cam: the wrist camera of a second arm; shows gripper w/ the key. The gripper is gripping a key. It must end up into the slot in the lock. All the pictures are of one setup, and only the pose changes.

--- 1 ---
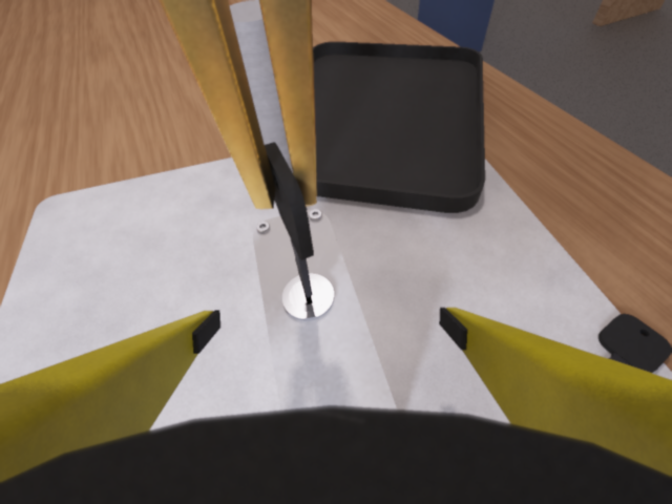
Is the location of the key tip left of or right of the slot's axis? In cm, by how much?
0.01 cm right

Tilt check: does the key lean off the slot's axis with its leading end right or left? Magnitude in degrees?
0°

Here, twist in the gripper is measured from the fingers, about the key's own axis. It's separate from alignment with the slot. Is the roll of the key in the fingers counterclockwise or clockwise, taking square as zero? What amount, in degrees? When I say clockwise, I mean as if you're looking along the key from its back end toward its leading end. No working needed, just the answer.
20° counterclockwise

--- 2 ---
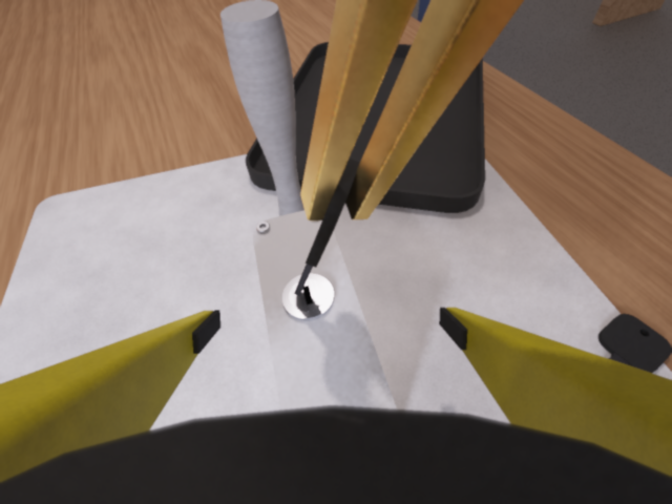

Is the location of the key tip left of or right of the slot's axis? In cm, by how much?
0.29 cm left

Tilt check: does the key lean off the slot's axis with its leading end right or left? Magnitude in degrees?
18° left

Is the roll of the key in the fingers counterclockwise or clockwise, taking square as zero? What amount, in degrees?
30° clockwise

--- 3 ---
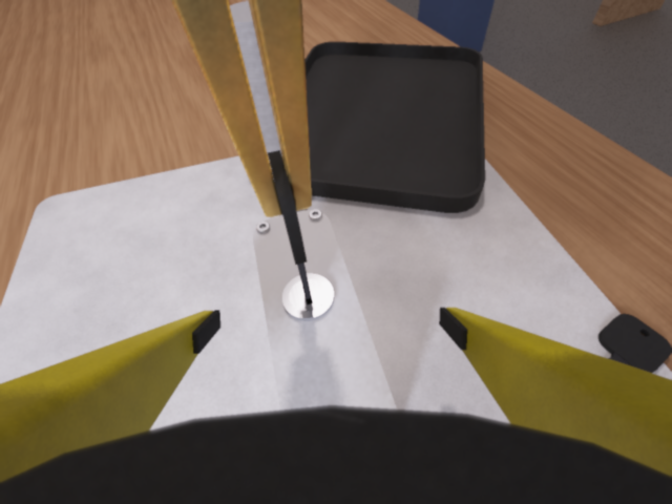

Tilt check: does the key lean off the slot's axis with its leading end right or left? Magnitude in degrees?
0°

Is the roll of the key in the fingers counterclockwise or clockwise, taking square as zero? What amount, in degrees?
1° clockwise

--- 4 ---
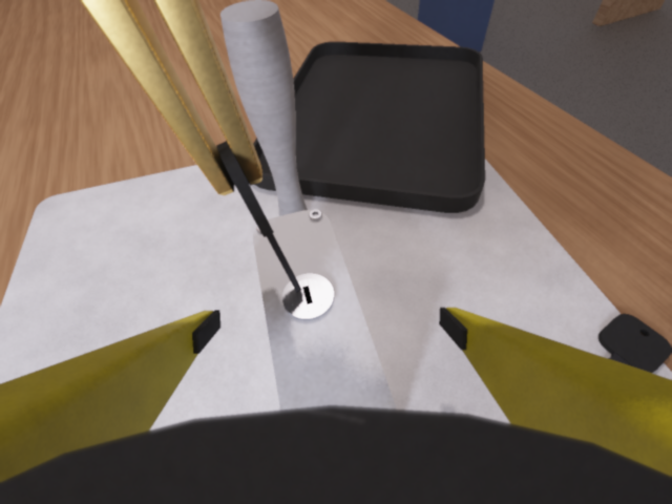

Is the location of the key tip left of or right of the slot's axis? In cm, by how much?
0.28 cm left

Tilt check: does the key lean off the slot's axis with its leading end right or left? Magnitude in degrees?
10° right

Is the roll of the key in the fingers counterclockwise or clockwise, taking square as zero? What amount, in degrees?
10° counterclockwise

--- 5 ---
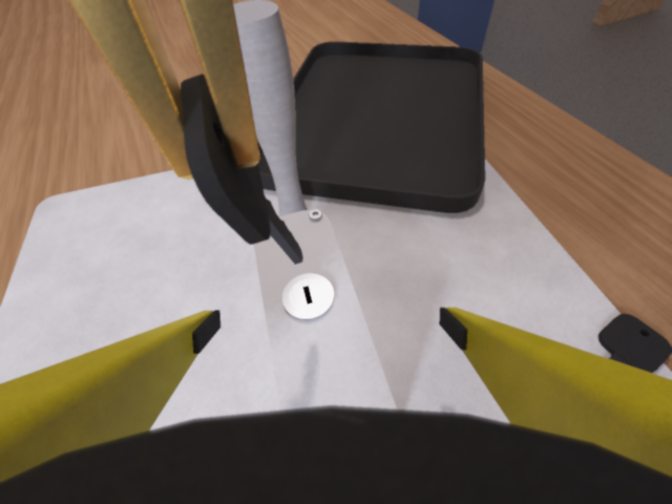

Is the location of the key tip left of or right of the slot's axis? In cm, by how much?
0.01 cm right

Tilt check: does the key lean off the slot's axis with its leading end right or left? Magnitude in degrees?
11° right

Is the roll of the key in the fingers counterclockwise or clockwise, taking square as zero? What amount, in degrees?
2° clockwise
